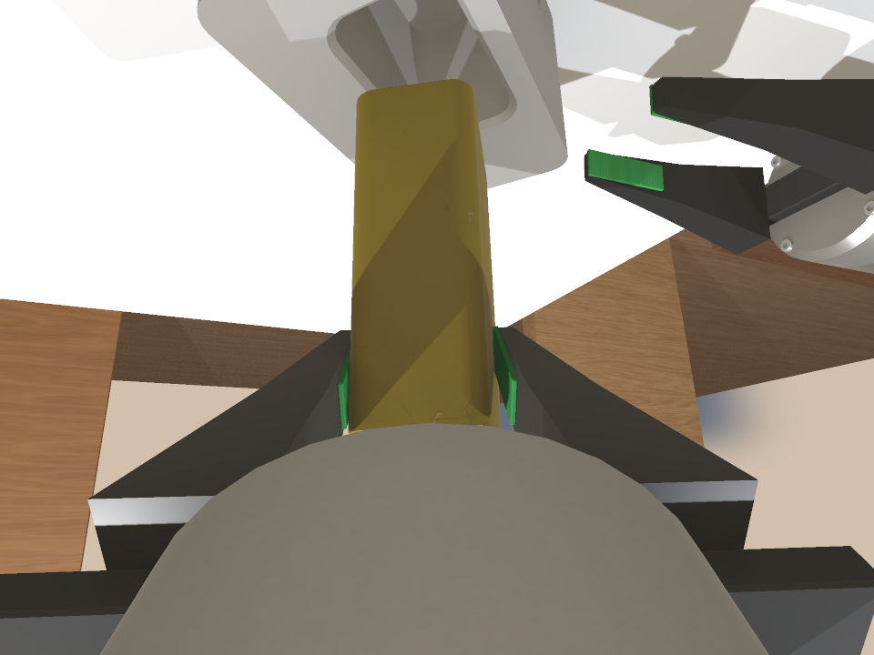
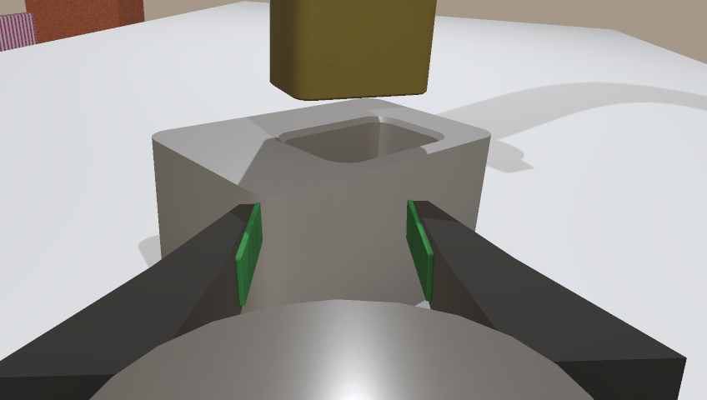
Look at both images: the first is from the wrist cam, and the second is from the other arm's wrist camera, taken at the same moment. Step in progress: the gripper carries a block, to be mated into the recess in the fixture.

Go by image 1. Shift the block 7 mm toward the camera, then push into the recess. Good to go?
No. Turn the block 17° counterclockwise, as seen from its tail end. Then make that move, and slide it straight in.

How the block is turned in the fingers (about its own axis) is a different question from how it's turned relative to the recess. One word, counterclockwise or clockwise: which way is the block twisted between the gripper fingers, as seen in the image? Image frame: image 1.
counterclockwise

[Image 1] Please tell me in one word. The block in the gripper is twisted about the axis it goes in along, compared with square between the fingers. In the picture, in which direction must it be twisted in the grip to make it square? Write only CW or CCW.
CW

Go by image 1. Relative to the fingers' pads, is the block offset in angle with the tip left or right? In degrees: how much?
0°

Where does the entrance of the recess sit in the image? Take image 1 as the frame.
(429, 77)

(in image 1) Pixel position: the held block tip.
(428, 143)

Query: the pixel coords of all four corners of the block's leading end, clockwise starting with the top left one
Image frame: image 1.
(355, 92), (468, 76), (485, 183), (399, 192)

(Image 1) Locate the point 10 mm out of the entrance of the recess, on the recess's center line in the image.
(430, 106)

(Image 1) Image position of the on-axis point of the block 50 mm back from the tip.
(432, 307)

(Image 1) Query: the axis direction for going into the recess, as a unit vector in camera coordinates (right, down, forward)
[-0.03, -0.95, 0.31]

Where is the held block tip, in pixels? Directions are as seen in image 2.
(348, 88)

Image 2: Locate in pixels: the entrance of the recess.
(364, 136)

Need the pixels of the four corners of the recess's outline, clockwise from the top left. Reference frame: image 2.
(275, 136), (380, 115), (447, 136), (342, 163)

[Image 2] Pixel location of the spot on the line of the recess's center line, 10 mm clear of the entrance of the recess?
(366, 109)

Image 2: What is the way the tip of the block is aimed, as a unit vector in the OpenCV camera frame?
[-0.06, 0.92, 0.39]

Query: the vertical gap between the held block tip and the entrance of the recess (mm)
17 mm

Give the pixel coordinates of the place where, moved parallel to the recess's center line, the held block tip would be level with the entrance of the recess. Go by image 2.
(345, 136)

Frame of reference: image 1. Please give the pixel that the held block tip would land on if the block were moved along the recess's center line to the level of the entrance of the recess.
(427, 94)

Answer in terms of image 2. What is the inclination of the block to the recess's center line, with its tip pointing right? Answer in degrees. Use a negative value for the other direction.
0
